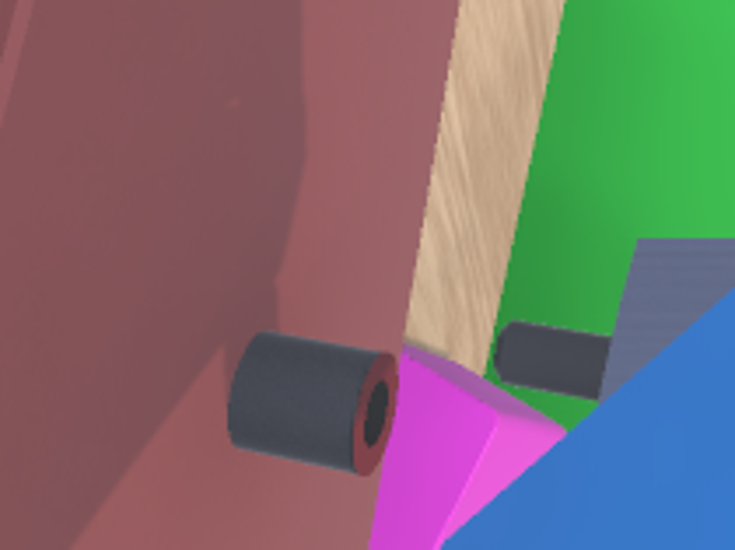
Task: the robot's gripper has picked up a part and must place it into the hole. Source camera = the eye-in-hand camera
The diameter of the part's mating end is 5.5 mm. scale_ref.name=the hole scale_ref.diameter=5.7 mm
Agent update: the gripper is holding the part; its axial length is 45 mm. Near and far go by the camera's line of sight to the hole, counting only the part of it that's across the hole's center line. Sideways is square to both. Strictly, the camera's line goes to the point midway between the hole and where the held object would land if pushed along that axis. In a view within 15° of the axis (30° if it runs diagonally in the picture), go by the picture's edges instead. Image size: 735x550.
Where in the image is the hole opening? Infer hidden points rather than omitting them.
(376, 413)
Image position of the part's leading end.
(500, 350)
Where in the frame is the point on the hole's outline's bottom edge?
(369, 447)
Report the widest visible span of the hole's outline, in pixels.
70 px
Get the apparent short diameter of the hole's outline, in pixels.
21 px
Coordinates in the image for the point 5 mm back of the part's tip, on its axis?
(554, 359)
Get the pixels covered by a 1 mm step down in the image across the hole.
12.2
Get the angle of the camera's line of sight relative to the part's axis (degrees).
75.4 degrees
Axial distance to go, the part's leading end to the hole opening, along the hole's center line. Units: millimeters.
10.0 mm
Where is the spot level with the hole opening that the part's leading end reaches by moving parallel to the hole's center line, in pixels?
(396, 331)
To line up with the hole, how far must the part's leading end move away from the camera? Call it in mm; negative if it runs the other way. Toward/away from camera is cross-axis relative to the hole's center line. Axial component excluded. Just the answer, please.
-1.3
